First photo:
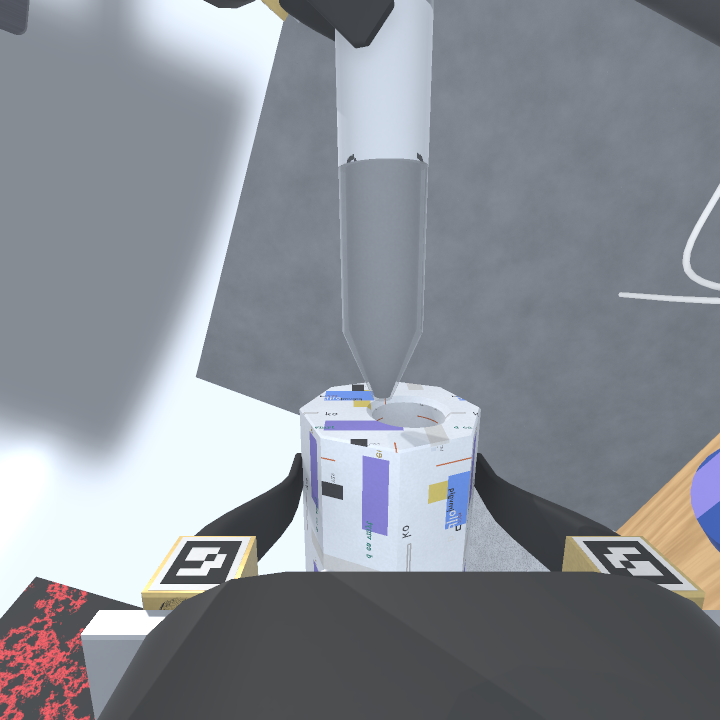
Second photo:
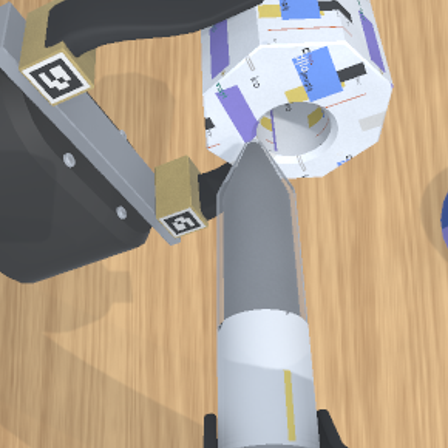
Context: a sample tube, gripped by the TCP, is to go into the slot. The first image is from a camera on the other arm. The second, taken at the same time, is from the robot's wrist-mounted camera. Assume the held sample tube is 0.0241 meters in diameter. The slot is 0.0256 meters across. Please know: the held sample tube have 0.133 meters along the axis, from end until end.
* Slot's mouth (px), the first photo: [408, 410]
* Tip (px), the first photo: [382, 397]
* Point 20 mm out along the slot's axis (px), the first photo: [410, 354]
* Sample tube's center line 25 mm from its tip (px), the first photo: [382, 319]
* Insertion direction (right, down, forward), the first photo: [0.00, 0.97, 0.25]
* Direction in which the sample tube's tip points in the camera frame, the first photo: [0.02, 0.96, 0.27]
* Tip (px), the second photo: [253, 145]
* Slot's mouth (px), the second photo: [294, 134]
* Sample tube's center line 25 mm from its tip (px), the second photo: [256, 206]
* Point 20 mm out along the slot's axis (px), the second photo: [300, 180]
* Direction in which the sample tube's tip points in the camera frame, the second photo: [-0.01, -0.84, 0.54]
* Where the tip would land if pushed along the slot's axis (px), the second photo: [251, 126]
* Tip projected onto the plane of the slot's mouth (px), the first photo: [381, 423]
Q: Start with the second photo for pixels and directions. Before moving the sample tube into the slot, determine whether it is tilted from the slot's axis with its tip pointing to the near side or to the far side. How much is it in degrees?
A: 0°
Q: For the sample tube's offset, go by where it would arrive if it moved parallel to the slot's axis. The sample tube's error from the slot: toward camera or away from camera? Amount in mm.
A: Toward camera, 7 mm.
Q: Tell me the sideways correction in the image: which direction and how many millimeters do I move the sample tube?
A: Right, 14 mm
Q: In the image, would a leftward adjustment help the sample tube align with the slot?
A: No
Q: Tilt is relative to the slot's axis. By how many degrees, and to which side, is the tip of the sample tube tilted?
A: 2° to the right
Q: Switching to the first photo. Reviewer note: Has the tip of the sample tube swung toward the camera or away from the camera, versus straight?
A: The tip has swung 2° away from the camera.
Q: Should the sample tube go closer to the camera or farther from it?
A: Farther
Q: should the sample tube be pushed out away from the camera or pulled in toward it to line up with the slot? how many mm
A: pushed out away from the camera, 13 mm
